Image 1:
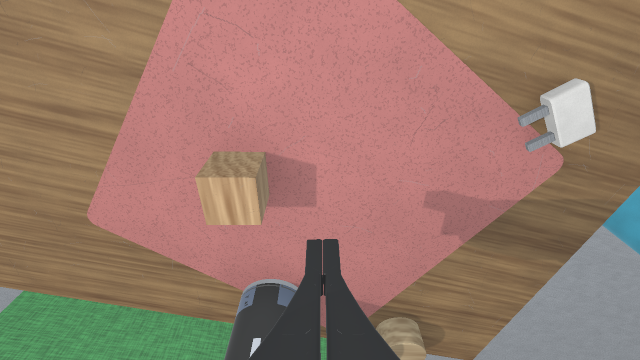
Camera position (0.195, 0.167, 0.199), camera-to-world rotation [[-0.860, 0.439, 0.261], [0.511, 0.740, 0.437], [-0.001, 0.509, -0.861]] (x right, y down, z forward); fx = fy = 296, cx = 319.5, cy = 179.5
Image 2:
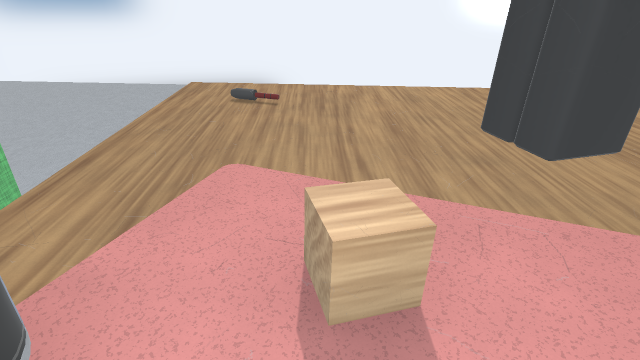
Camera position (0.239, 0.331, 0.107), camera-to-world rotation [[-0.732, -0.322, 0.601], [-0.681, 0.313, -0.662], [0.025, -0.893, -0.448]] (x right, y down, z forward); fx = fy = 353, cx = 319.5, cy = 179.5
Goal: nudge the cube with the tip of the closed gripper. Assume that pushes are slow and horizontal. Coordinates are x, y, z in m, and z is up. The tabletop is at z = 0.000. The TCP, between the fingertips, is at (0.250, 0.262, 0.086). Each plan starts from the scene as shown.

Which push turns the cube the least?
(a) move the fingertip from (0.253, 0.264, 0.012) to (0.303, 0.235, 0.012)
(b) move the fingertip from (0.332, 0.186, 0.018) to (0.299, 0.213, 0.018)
(a)
